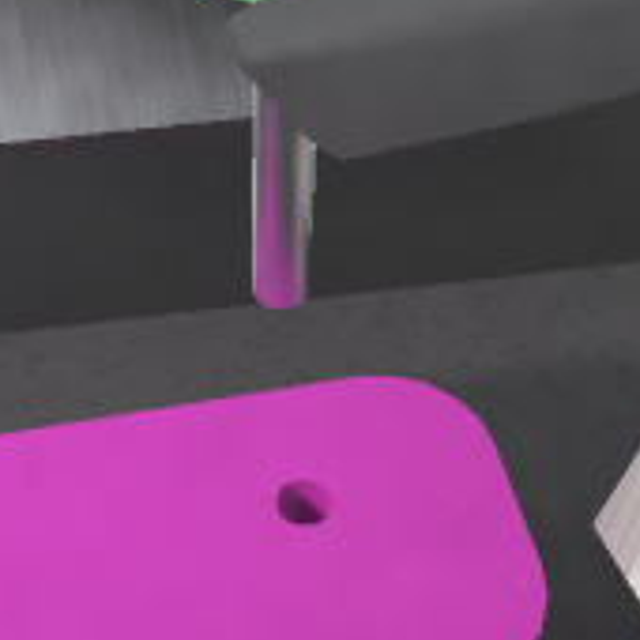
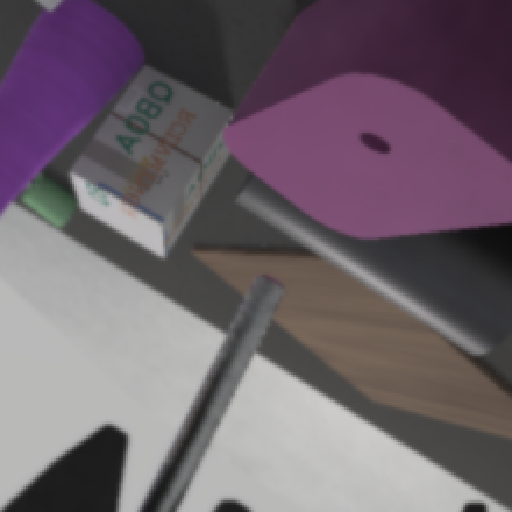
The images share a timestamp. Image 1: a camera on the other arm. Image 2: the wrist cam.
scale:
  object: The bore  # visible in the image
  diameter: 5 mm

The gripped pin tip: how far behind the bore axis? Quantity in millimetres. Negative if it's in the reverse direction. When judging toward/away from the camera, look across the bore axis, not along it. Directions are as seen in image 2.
1.7
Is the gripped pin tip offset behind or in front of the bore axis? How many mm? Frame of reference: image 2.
behind, 1.7 mm
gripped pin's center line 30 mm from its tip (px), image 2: (170, 485)
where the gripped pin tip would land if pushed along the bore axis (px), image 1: (268, 488)
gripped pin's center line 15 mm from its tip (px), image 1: (283, 163)
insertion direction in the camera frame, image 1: [0.01, 0.61, 0.79]
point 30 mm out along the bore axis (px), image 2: (278, 316)
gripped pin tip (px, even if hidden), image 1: (280, 290)
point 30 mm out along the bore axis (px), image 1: (324, 267)
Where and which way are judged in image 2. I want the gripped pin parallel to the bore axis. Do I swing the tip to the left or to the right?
right
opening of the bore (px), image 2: (374, 142)
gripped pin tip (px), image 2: (272, 280)
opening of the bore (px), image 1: (304, 502)
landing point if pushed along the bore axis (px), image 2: (353, 137)
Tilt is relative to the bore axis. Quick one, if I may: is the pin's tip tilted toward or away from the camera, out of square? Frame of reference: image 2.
Toward
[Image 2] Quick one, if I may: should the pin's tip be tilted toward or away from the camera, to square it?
Away
